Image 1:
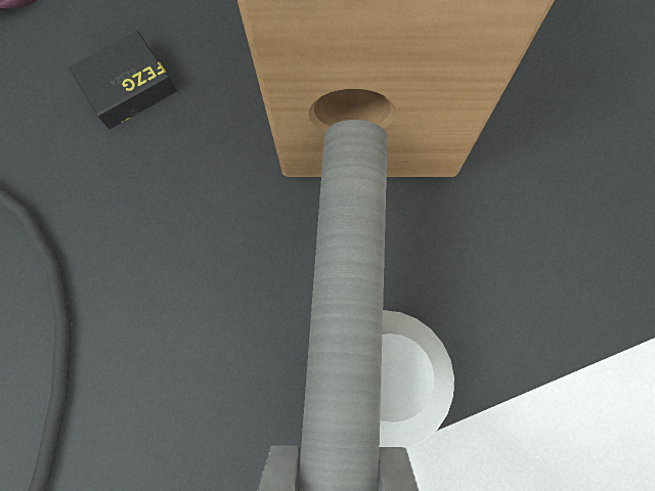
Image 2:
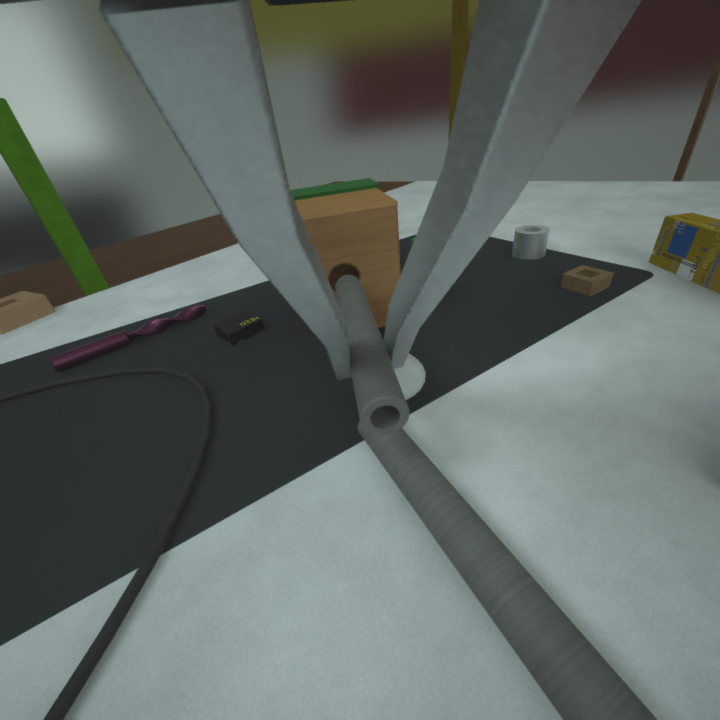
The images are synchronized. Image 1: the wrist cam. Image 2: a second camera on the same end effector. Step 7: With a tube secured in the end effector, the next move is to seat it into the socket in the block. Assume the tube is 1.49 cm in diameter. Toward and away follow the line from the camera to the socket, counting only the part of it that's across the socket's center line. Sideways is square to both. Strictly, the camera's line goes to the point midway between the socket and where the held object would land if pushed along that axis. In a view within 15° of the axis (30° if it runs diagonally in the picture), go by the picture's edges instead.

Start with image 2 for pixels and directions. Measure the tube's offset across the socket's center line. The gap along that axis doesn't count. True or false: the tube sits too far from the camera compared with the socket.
True

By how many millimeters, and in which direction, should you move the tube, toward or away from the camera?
2.9 mm toward the camera
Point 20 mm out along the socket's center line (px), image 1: [352, 194]
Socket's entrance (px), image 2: [344, 280]

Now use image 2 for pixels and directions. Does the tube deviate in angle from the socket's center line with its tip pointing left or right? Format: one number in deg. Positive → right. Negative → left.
2

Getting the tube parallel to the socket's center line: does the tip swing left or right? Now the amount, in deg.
Left, 2 degrees
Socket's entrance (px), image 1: [352, 114]
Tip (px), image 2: [348, 287]
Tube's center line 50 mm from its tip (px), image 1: [345, 352]
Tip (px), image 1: [355, 137]
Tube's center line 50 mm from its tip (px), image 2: [359, 326]
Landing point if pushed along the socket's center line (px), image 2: [347, 284]

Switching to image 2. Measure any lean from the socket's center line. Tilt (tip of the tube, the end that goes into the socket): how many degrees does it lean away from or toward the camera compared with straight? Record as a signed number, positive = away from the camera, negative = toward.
3°
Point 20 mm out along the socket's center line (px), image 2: [350, 294]
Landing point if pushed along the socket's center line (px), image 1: [355, 121]
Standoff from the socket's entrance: 4.4 mm

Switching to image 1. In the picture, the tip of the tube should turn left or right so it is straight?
left

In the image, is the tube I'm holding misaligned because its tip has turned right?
Yes
